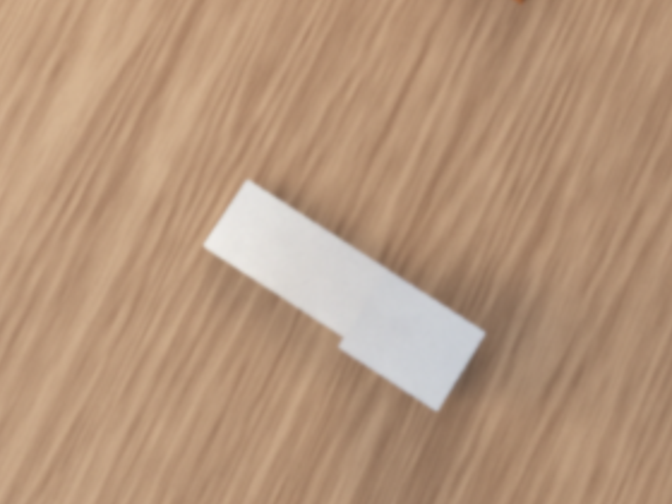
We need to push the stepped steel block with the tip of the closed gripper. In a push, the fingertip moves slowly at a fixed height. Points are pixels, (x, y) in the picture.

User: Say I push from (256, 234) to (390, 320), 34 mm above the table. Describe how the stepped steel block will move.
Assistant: It slides along with almost no turn.
